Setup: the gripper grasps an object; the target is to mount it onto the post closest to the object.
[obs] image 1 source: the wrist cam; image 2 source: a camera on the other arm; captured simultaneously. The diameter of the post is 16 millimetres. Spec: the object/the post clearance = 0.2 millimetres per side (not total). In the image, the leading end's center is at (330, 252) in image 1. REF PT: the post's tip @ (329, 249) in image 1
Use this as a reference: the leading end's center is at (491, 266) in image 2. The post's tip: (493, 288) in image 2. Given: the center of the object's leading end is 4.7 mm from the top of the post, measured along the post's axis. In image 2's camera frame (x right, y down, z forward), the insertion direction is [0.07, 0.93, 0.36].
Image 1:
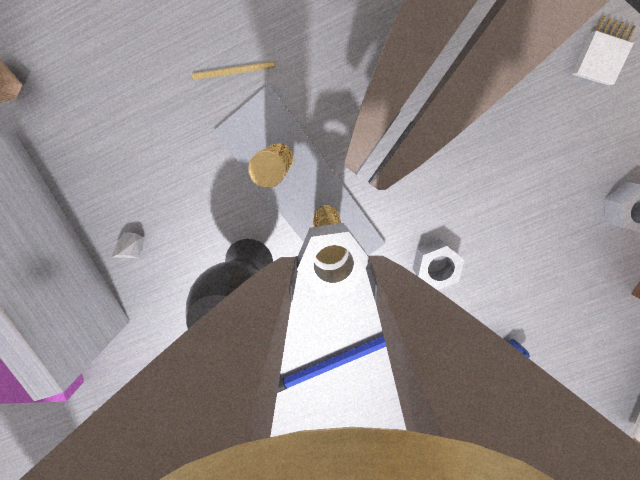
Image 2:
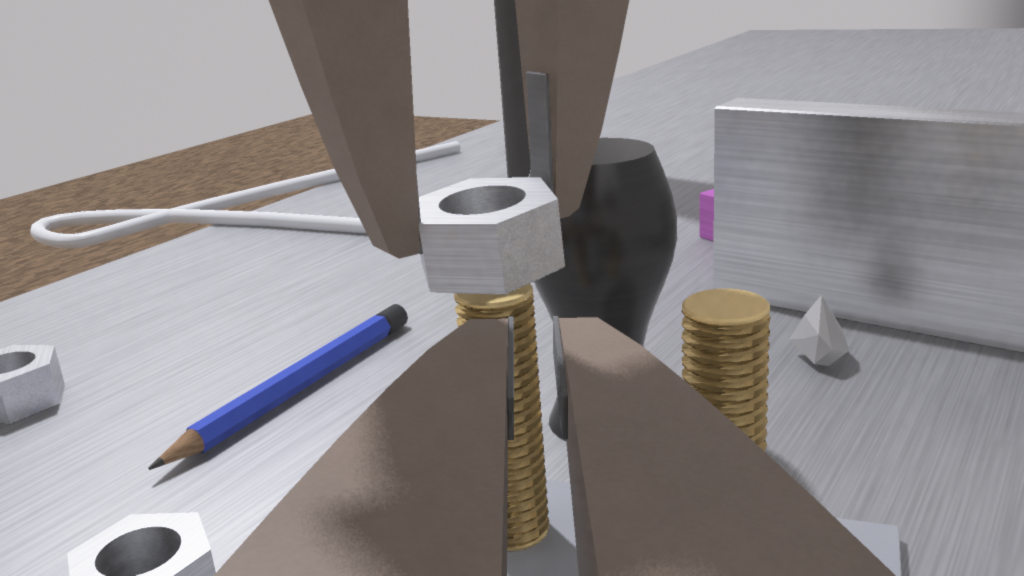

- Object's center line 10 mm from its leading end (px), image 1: (332, 261)
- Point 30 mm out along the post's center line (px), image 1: (332, 276)
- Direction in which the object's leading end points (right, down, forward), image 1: [-0.09, -0.32, 0.94]
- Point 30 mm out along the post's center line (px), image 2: (480, 136)
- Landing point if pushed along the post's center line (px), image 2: (493, 288)
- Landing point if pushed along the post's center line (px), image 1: (329, 249)
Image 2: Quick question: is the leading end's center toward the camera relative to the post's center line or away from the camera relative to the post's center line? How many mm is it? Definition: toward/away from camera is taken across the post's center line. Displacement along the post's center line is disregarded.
0.0 mm
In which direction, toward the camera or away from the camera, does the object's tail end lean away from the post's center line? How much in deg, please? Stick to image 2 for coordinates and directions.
Toward, 2°
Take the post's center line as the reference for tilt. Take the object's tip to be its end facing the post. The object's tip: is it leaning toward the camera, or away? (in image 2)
away
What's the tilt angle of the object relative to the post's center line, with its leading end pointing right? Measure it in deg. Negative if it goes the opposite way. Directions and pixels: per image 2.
3
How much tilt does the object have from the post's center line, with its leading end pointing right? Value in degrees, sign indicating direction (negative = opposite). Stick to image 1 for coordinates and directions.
-4
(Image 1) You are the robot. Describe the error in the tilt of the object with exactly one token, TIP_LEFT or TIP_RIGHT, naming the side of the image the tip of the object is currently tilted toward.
TIP_LEFT
